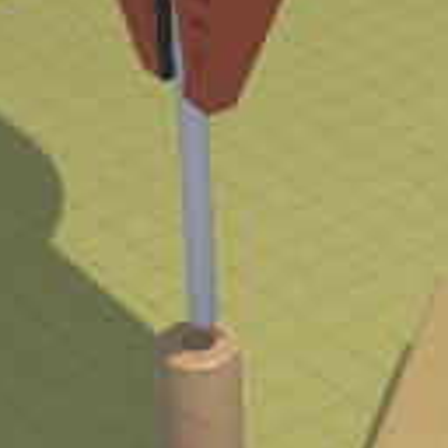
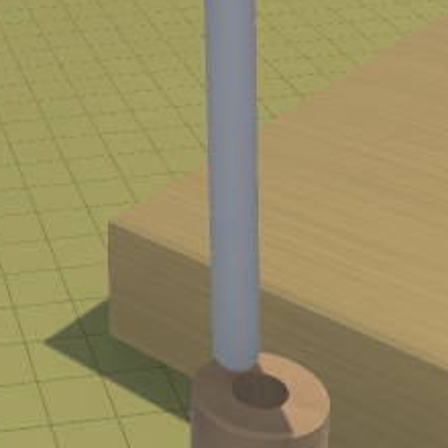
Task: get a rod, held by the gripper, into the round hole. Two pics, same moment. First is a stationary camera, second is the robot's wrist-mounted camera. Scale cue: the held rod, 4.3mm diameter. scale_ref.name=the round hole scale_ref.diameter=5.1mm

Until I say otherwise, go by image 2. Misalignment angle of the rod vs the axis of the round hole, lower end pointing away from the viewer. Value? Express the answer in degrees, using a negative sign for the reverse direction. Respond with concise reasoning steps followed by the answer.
Lower end at [236, 366]
30 mm back along its center line: [231, 66]
If it were straight, that would be at [243, 66]
The difference has a component of 0.0 px away from the viewer
At about 4.58 px/mm, that's 0.0 / 4.58 = 0.0 mm
Its tail end leans asin(0.0 / 30) = 0° that way
Answer: 0

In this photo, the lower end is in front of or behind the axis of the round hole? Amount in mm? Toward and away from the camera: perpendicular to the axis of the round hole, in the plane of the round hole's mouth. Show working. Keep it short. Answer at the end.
Image 2: lower end at [236, 366], round hole at [259, 390]
Image 1: lower end at [203, 325], round hole at [197, 341]
Let g be the gap along the axis, d the offset away from image 2's camera, and s the offset to the right in image 2
s ≈ -2.1 mm
In image 2 it looks 1.8 mm out along the axis: 0.8 g + 0.6 d + 0.01 s = 1.8
In image 1 it looks 1.1 mm across the axis (right is positive): 0.97 d + 0.24 s = 1.1
Solving: g = 1.0 mm, d = 1.7 mm
Answer: 1.7 mm behind

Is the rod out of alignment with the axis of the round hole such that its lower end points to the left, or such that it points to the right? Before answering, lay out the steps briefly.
Lower end at [236, 366]
30 mm back along its center line: [231, 66]
If it were straight, that would be at [243, 66]
The difference has a component of 13.0 px to the left
At about 11.95 px/mm, that's 13.0 / 11.95 = 1.1 mm
Its tail end leans asin(1.1 / 30) = 2° that way, so its lower end points to the right
Answer: right

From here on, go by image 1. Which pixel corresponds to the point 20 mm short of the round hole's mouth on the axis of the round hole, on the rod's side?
[191, 221]

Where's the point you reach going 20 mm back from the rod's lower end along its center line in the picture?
[197, 203]

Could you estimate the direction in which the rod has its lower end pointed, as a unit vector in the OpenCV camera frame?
[0.04, 0.90, 0.43]

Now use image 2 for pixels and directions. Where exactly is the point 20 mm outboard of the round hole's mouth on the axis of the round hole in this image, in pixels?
[265, 193]

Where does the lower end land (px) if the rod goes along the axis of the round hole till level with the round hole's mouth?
[236, 376]

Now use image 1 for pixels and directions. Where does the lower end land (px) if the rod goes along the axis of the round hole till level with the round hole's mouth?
[204, 331]
